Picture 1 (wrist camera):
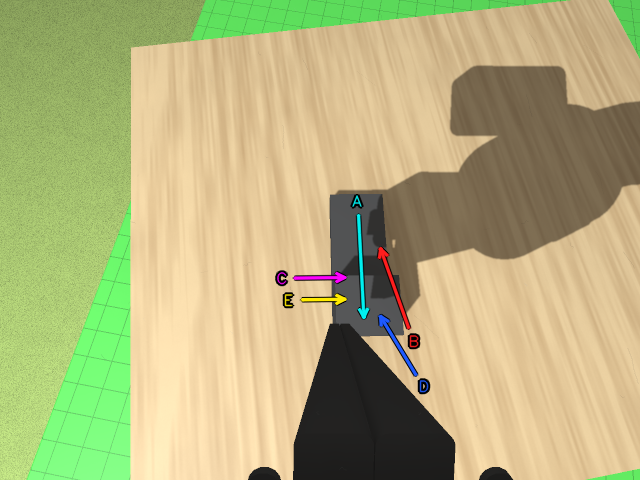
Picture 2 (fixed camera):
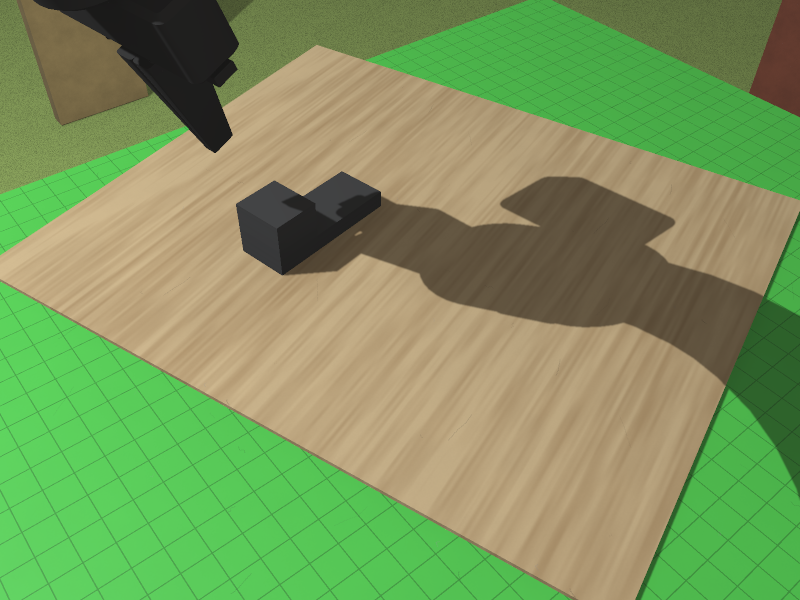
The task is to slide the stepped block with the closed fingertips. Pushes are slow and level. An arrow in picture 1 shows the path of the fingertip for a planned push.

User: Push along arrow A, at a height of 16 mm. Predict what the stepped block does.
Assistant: It slides along with almost no turn.
